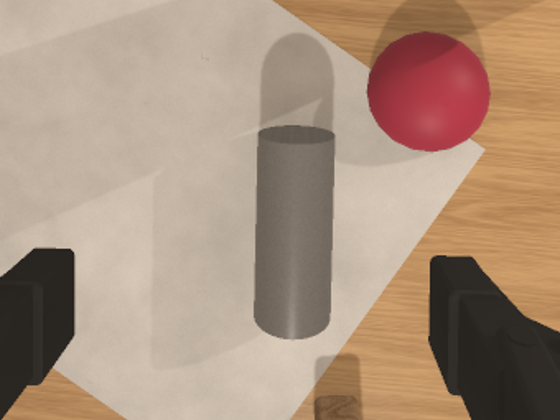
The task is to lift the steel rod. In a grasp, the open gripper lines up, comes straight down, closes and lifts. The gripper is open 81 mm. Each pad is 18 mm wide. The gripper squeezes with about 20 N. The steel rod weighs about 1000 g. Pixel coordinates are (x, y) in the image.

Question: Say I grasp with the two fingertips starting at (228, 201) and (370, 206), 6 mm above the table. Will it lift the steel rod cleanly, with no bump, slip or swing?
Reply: Yes.
